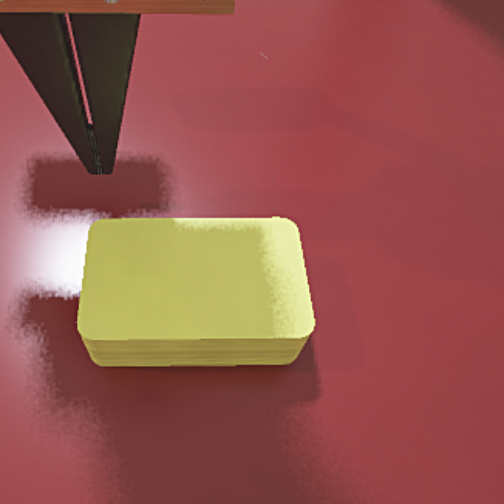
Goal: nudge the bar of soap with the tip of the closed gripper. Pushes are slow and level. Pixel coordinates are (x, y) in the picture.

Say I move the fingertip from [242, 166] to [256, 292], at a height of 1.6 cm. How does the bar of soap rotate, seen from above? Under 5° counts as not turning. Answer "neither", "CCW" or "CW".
CW
